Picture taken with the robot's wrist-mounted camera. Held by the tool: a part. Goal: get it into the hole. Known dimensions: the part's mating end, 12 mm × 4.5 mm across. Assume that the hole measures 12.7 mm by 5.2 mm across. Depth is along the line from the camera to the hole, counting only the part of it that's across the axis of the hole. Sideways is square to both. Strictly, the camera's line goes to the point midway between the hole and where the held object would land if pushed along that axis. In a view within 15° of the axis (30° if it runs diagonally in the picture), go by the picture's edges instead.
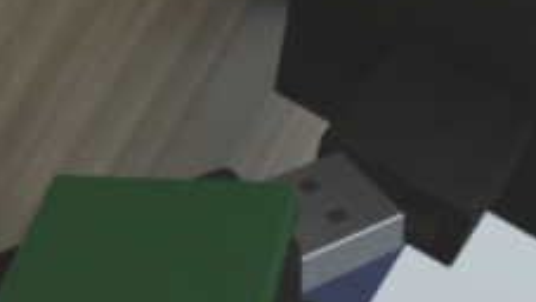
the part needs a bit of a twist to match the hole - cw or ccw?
cw

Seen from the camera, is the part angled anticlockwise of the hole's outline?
Yes

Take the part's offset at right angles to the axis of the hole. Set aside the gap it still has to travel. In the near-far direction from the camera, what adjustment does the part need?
Move it farther from the camera.

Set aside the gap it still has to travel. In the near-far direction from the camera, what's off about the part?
It's too near the camera.

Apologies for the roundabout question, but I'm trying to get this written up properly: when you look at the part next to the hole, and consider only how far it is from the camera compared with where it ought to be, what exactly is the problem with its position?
It's too close to the camera

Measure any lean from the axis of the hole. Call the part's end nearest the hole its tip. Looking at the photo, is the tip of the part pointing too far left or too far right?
It's pointing too far right.

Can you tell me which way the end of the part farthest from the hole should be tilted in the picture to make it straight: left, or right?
Right
